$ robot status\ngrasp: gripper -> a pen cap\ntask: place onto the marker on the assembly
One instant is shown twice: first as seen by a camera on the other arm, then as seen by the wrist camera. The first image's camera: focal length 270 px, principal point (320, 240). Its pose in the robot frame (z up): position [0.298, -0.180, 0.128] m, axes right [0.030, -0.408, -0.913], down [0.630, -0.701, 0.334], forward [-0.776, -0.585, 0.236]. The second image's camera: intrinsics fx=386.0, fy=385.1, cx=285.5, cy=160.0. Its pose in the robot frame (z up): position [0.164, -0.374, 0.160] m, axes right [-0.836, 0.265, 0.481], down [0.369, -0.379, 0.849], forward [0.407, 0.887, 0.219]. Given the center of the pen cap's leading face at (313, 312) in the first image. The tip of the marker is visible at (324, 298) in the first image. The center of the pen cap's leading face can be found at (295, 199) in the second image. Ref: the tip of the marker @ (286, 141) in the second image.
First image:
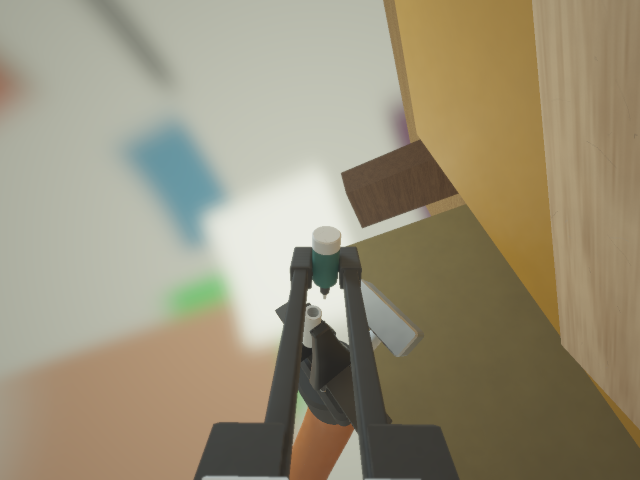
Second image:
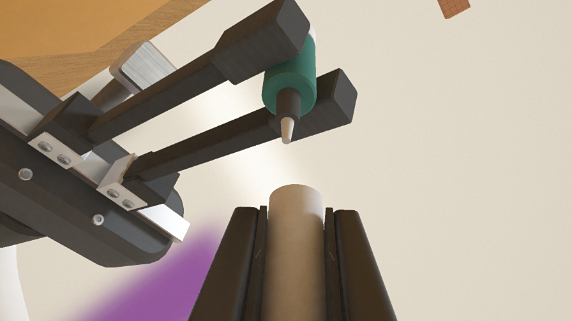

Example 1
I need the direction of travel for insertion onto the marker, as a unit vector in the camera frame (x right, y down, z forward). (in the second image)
[0.04, -0.70, 0.71]
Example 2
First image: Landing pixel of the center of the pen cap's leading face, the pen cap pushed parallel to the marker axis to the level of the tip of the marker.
(312, 300)
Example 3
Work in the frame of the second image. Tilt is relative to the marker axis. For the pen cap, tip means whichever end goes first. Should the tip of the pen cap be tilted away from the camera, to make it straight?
Yes
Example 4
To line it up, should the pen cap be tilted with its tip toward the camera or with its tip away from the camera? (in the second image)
Tilt it 4° with its tip away from the camera.
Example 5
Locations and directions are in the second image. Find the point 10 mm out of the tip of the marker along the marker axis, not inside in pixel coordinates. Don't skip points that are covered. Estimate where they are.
(284, 174)
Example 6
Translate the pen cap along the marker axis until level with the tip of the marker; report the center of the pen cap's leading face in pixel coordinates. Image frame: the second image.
(296, 162)
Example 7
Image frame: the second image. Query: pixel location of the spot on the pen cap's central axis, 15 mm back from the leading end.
(294, 266)
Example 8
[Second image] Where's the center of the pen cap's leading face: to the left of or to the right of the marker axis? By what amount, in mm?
Right, 2.6 mm
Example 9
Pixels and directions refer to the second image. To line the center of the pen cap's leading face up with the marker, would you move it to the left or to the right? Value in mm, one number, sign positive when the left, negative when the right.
+2.6
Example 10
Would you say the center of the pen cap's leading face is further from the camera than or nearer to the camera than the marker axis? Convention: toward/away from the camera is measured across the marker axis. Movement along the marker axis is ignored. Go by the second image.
Further
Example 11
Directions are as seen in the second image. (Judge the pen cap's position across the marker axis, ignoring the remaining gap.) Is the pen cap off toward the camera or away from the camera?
away from the camera
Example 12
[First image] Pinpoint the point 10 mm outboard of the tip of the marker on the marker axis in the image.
(324, 308)
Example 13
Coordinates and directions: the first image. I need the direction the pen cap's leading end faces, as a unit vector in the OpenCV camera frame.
[0.08, -0.80, -0.60]
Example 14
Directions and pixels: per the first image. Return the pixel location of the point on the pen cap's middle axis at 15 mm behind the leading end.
(311, 327)
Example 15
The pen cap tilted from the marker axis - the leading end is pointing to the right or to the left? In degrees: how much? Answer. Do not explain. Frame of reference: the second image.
Left, 1°
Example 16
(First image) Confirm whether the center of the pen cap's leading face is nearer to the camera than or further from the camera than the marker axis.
Nearer
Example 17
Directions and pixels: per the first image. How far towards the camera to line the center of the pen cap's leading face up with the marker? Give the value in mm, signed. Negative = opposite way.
-1.8
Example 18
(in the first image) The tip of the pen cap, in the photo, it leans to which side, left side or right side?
right
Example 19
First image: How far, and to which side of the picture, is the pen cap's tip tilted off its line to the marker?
4° to the right
